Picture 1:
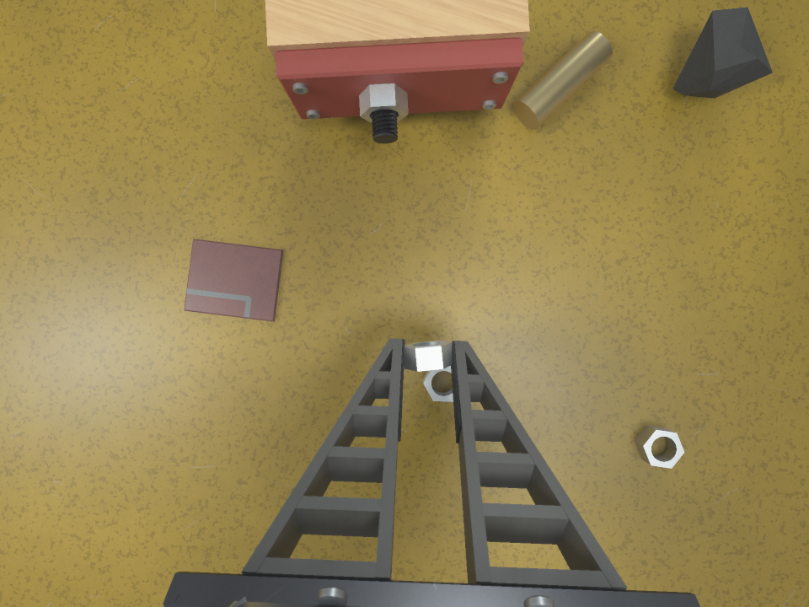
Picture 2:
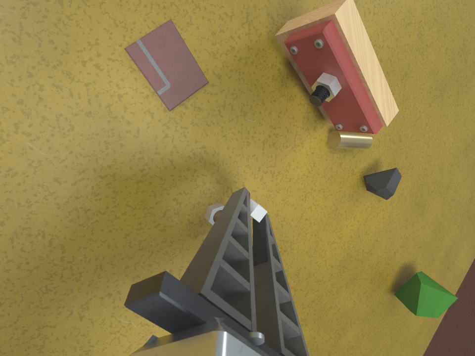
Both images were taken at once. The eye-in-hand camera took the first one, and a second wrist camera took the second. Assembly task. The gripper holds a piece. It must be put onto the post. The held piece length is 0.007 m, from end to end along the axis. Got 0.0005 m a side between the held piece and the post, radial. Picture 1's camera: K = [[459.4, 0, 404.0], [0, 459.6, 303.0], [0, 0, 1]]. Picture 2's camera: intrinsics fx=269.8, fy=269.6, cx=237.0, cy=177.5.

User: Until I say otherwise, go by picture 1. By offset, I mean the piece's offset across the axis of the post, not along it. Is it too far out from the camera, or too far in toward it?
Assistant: Too far in toward the camera, 3.2 mm.

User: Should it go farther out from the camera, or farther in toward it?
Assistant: Farther out from the camera, 3.2 mm.

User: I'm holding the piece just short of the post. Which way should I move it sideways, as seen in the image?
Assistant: Left.

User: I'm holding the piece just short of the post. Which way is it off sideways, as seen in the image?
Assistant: Right.

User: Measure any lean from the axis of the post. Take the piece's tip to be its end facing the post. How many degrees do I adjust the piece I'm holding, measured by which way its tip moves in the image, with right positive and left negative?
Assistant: 3°

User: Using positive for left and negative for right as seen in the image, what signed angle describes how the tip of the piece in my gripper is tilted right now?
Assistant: 3°

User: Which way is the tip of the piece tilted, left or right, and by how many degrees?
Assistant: Left, 3 degrees

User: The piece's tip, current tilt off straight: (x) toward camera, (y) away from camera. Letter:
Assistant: x

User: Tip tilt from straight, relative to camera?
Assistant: 2° toward the camera.
